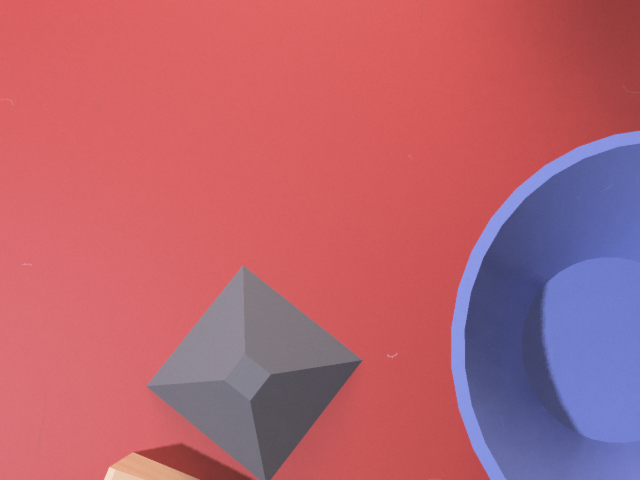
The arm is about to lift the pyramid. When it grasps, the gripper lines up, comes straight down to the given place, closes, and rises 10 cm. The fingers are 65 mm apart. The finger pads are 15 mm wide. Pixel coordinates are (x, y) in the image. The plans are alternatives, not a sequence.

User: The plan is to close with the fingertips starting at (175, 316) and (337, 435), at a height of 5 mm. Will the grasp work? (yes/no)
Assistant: no

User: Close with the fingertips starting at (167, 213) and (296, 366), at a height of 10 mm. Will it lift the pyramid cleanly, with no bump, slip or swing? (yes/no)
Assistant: no

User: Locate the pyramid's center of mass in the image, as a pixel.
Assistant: (252, 374)
